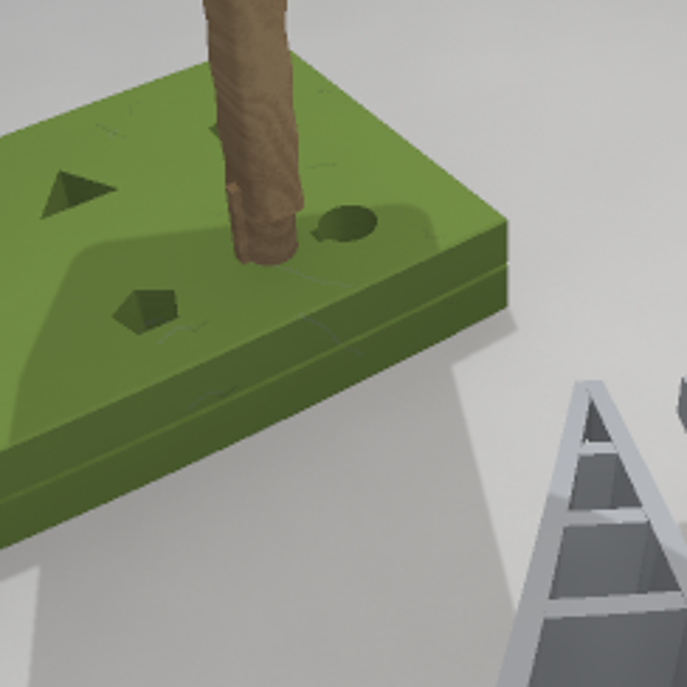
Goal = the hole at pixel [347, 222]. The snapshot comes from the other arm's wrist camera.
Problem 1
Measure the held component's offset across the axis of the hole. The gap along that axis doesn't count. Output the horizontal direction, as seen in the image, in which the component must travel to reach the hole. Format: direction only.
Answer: right

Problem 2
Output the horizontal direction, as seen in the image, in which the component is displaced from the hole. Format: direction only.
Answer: left

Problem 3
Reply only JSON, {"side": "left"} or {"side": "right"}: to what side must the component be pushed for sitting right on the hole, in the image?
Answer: {"side": "right"}

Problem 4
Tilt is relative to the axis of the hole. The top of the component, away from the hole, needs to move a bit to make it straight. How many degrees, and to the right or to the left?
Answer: 2.6° to the left

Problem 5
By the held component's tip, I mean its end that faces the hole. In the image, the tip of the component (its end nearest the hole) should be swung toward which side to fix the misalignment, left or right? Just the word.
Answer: right

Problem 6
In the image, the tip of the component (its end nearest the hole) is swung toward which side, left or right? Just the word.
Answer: left

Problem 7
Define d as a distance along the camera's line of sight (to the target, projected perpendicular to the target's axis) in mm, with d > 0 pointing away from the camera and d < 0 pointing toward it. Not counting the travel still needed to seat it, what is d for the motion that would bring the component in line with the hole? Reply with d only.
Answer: 5.3

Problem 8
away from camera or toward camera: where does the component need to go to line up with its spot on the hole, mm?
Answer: away from camera, 5.3 mm
